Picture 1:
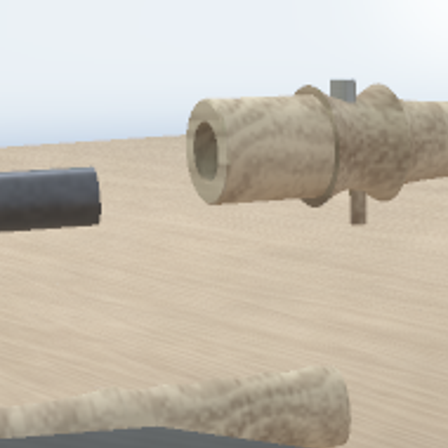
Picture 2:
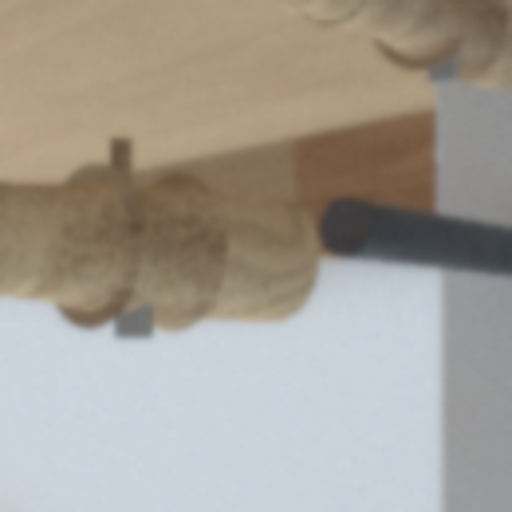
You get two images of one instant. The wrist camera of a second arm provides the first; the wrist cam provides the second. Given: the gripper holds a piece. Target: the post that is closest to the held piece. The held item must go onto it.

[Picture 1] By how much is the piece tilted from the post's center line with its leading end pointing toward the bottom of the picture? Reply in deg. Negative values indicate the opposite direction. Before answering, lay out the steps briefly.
Leading end at (205, 152)
30 mm back along its center line: (423, 140)
If it were straight, that would be at (441, 138)
The difference has a component of 0.2 px toward the bottom of the picture
At about 7.83 px/mm, that's 0.2 / 7.83 = 0.0 mm
Its rear end leans asin(0.0 / 30) = 0° that way
=> 0
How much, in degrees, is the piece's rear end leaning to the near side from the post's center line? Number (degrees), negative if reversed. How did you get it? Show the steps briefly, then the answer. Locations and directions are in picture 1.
Leading end at (205, 152)
30 mm back along its center line: (423, 140)
If it were straight, that would be at (441, 138)
The difference has a component of 14.7 px to the far side
At about 2.88 px/mm, that's 14.7 / 2.88 = 5.1 mm
Its rear end leans asin(5.1 / 30) = 10° that way, so its leading end points to the near side
=> -10
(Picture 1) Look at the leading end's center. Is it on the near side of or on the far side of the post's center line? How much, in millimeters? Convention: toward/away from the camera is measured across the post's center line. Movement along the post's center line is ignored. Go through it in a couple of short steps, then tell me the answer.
Picture 1: leading end at (205, 152), post at (95, 196)
Picture 2: leading end at (276, 260), post at (344, 227)
Let g be the gap along the axis, d the offset away from picture 1's camera, and s the offset downward in picture 1
s ≈ -4.3 mm
In picture 1 it looks 12.9 mm out along the axis: 0.99 g - 0.16 d = 12.9
In picture 2 it looks 6.3 mm out along the axis: 0.54 g + 0.84 d + 0.08 s = 6.3
Solving: g = 13.0 mm, d = -0.4 mm
=> 0.4 mm to the near side
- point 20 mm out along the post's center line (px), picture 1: (265, 184)
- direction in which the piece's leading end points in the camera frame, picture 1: [-0.81, 0.10, -0.58]
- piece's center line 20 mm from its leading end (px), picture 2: (120, 248)
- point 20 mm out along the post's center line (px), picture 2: (233, 213)
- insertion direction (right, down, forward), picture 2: [0.72, 0.00, 0.70]
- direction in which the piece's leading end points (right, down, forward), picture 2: [0.82, 0.01, 0.57]
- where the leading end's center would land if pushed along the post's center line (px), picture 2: (345, 267)
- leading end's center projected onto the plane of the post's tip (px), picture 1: (92, 158)
